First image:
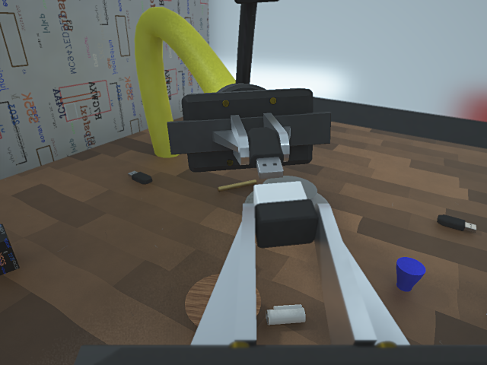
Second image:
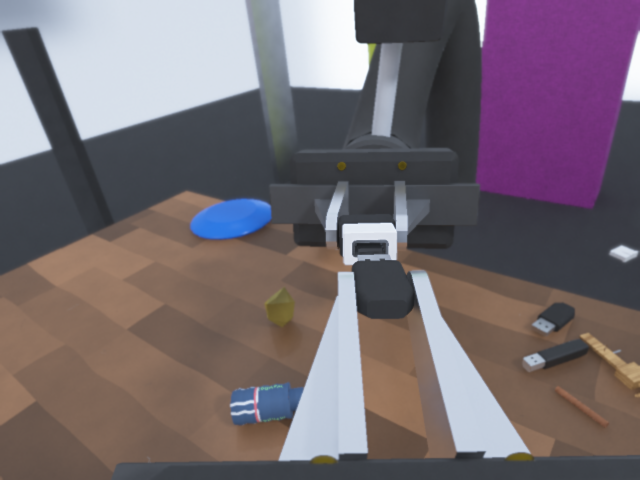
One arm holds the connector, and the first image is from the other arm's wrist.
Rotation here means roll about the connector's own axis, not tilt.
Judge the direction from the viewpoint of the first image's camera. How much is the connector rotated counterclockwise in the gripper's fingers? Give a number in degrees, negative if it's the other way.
0

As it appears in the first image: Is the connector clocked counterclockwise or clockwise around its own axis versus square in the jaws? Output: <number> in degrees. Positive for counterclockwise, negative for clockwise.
0
